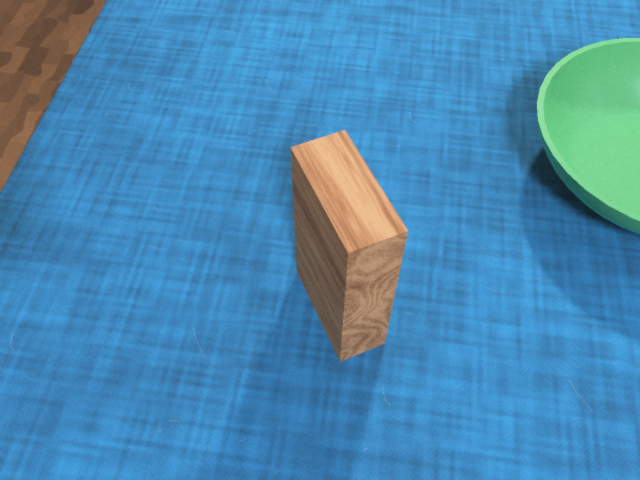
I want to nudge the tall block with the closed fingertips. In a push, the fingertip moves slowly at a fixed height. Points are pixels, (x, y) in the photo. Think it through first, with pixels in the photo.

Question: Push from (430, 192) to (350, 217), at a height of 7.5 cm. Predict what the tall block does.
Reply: Center of mass: (342, 255)
The push is 7.5 cm up, and the edge of the base is 1.2 cm past the center of mass.
Tipping takes table friction over about 0.2, and most tables have more.
Answer: It starts to tip over.
